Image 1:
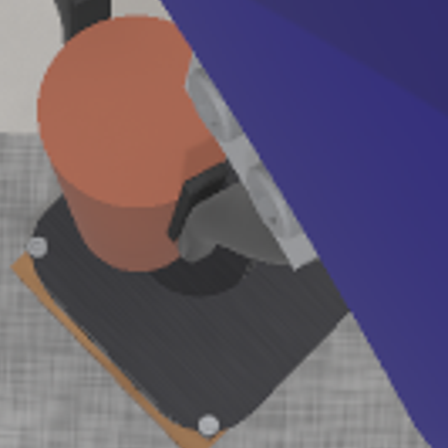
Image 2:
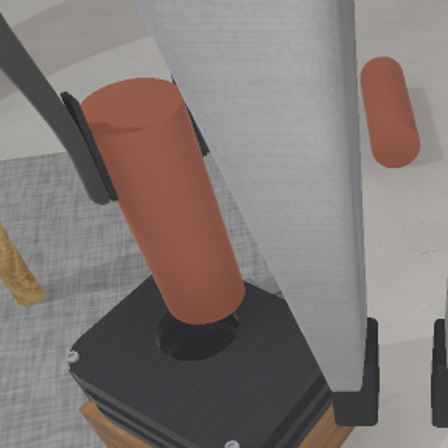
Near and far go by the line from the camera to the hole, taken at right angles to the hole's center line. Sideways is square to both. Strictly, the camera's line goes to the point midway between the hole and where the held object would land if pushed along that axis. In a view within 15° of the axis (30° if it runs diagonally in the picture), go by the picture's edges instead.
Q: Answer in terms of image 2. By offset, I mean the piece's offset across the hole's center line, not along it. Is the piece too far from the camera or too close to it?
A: Too far from the camera, by 14 mm.
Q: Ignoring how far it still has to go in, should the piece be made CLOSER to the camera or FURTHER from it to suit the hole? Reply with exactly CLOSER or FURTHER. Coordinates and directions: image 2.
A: CLOSER
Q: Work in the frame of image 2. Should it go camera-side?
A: Yes.
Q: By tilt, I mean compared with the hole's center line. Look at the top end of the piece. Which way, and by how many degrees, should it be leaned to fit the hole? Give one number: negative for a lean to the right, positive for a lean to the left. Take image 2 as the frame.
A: -1.5°
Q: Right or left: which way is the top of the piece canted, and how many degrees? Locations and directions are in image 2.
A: Left, 1.5 degrees
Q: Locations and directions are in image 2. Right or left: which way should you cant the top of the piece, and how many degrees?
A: Right, 1.5 degrees
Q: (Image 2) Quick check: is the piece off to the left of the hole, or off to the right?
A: It's off to the right.
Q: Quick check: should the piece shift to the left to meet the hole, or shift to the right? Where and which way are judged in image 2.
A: It should shift to the left.
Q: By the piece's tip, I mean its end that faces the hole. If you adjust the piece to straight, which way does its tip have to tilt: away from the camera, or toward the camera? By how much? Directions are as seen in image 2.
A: Away from the camera, 1.9 degrees
